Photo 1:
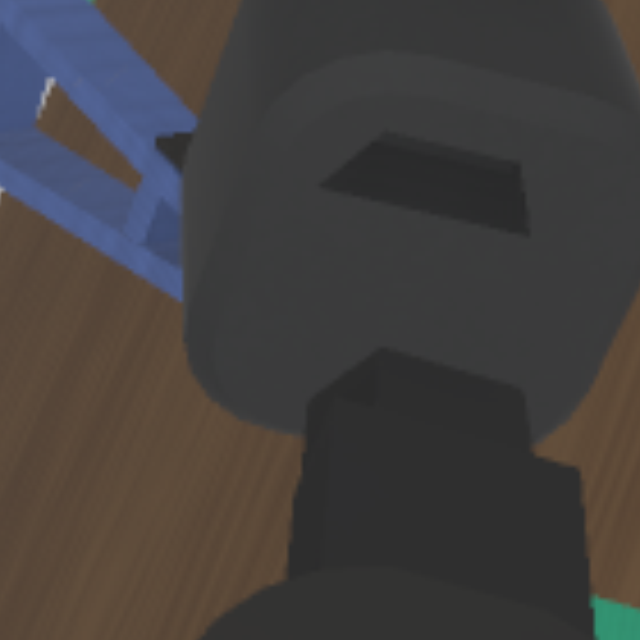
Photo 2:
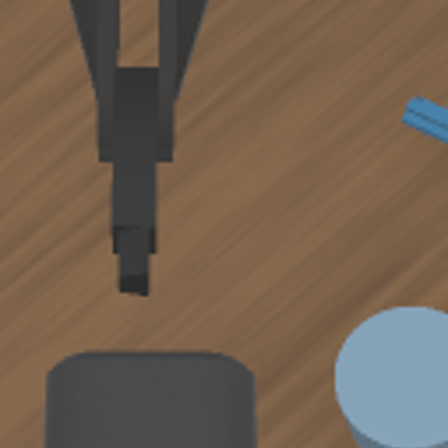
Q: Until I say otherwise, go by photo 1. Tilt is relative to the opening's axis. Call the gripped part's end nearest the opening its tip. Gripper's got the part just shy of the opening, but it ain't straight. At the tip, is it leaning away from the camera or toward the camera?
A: Away

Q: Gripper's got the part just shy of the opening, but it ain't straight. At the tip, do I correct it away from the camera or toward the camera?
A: Toward

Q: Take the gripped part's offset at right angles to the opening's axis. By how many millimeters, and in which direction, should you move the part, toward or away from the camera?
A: 3.8 mm toward the camera

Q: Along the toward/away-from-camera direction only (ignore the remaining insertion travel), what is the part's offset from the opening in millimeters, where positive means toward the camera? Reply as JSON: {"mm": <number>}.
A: {"mm": -3.8}

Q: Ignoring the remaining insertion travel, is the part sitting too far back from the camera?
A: Yes.

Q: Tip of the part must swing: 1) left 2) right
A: 1

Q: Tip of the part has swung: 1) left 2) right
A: 2

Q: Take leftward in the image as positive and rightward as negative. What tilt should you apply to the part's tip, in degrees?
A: 7°

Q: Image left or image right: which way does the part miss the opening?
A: Image left

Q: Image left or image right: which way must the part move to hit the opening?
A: Image right
